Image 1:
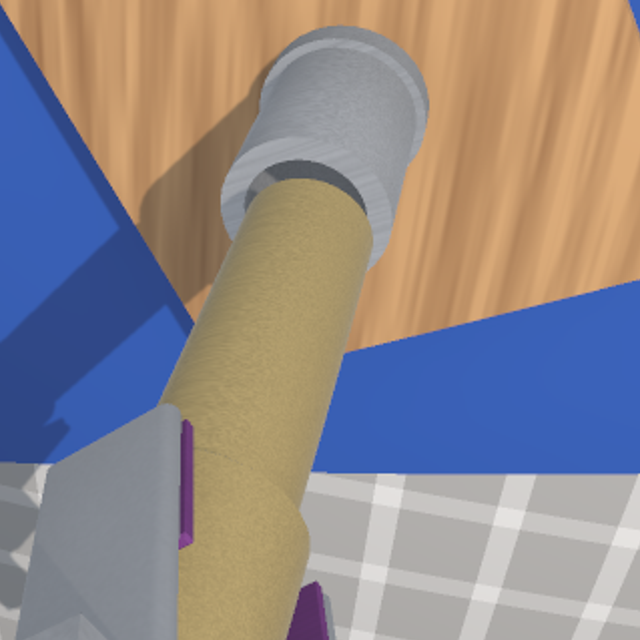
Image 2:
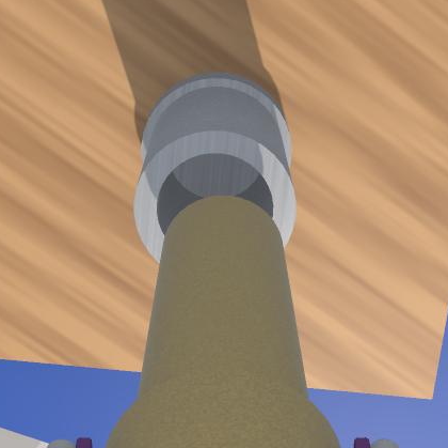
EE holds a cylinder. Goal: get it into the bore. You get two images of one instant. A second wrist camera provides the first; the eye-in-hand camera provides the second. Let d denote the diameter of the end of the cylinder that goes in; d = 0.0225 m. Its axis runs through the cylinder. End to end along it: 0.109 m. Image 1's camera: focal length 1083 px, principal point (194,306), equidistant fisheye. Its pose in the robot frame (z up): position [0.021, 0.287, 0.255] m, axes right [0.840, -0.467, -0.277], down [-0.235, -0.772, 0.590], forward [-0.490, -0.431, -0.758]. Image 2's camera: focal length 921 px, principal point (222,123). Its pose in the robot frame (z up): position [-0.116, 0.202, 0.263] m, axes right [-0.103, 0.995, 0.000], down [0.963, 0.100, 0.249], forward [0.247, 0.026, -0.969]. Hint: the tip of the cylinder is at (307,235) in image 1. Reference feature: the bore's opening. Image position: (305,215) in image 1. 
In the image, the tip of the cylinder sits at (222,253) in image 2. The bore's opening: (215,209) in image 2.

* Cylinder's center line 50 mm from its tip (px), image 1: (234,434)
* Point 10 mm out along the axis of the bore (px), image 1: (294,245)
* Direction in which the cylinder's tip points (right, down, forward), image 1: [0.28, -0.59, 0.76]
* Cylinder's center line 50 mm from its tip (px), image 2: (222,398)
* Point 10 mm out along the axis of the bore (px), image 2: (214,227)
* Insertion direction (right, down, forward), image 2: [0.00, -0.25, 0.97]
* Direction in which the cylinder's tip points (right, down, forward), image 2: [0.00, -0.25, 0.97]
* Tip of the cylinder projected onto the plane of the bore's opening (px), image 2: (222,229)
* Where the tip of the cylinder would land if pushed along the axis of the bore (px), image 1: (320,199)
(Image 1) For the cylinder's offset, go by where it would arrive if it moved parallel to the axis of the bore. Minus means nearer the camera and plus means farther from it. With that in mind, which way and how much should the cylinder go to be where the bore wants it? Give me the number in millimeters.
+4 mm
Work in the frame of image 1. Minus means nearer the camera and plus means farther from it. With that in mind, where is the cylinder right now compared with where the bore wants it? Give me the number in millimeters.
-4 mm
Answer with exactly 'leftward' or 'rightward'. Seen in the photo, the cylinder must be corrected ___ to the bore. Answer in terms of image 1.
leftward
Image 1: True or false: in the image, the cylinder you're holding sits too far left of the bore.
False
